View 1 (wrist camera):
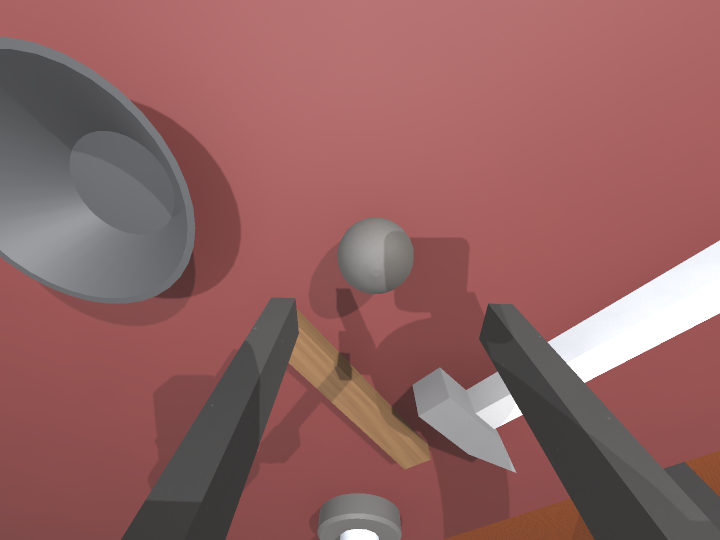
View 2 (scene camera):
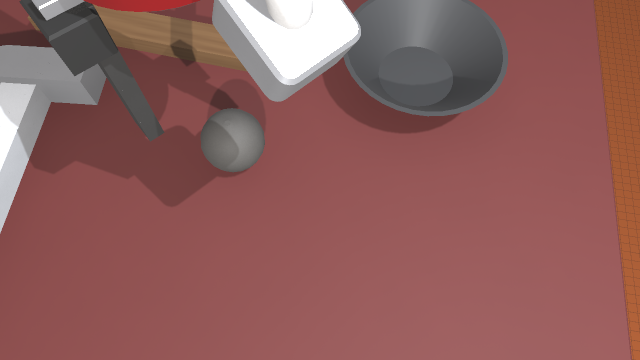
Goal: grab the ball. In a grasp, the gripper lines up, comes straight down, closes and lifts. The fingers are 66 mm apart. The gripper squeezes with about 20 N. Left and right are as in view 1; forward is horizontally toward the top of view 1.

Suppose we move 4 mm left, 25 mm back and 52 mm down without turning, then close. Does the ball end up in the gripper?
No.

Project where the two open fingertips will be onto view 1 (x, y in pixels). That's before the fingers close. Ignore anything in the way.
(316, 298) and (432, 301)
